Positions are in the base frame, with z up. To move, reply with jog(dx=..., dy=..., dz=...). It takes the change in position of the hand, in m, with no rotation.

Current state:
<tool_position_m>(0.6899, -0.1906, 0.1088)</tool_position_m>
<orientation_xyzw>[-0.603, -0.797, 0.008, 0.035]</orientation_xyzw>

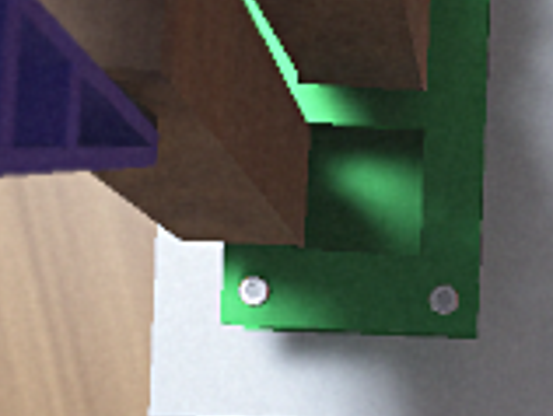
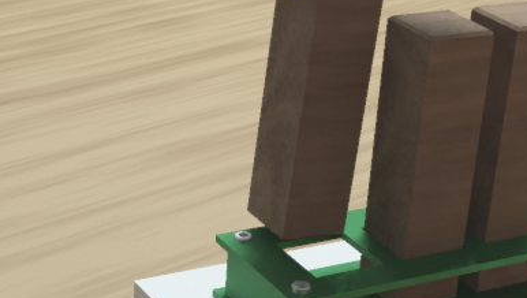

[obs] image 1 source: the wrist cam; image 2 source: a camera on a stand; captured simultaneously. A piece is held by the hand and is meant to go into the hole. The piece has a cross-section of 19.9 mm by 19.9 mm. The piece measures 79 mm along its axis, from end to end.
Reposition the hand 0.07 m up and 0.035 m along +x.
jog(dx=0.0350, dy=0.0000, dz=0.0700)
